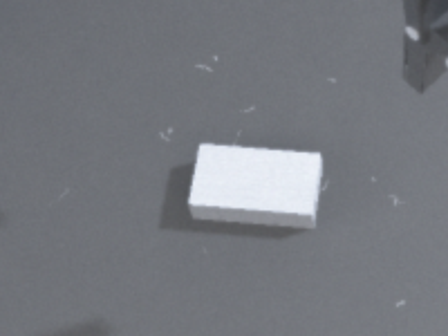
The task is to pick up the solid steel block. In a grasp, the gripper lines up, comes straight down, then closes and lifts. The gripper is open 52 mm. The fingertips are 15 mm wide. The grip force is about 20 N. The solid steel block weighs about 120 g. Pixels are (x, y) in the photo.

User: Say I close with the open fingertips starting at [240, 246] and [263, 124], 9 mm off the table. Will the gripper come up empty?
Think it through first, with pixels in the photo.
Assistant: Way in: clear.
The fingers overlap it by 4 mm from their tips.
Width at the pads: 25 mm
Once gripped, the pads press on it head-on.
Weight: about 120 g
Center of mass: [256, 186], 1 mm horizontally from the middle of where it's gripped
The pads can hold that.
Answer: No.
